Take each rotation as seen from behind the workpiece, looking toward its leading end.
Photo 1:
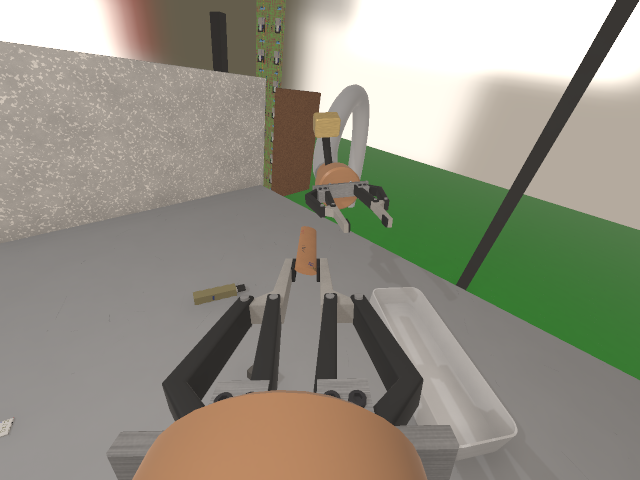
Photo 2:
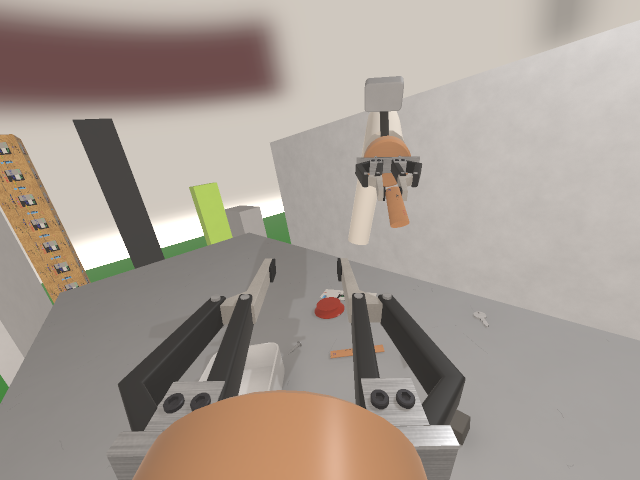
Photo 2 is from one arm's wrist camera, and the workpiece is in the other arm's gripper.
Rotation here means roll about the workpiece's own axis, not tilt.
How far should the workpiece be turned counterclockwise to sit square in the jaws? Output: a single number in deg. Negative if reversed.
16
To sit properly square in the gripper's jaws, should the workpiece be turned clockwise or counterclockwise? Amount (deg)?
counterclockwise, 16°
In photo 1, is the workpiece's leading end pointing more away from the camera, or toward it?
away
